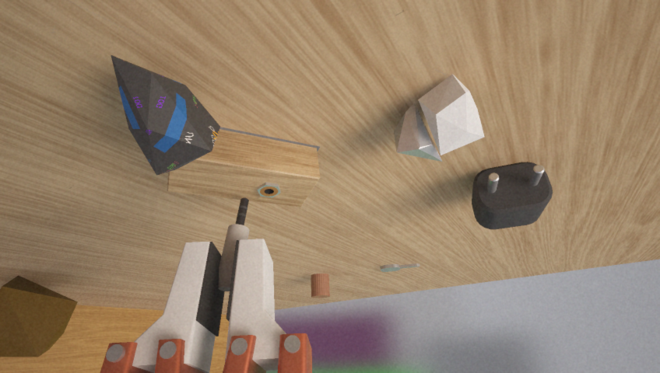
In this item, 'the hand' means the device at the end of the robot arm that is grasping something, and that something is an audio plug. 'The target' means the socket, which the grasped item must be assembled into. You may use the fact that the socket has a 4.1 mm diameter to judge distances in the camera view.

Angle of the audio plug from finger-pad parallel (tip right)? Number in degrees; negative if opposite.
+5
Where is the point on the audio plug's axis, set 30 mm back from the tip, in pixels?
(230, 267)
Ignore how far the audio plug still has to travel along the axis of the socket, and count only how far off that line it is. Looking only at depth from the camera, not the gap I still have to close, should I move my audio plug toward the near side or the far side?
Toward the near side.
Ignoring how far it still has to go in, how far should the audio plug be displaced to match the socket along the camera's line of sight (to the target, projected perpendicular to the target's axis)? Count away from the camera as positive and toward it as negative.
-3.4 mm
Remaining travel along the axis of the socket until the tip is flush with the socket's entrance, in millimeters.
1.6 mm
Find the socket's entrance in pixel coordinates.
(269, 191)
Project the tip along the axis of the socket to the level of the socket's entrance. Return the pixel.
(245, 195)
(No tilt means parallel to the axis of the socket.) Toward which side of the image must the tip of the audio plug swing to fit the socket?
Left
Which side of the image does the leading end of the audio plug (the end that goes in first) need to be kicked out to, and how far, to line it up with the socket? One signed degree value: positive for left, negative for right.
9°
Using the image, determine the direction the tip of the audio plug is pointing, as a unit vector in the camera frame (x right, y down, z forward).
[0.04, -0.83, 0.56]
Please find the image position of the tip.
(245, 199)
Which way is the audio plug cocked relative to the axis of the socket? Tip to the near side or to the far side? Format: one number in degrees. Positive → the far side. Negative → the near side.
-2
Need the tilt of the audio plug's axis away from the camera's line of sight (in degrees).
60°
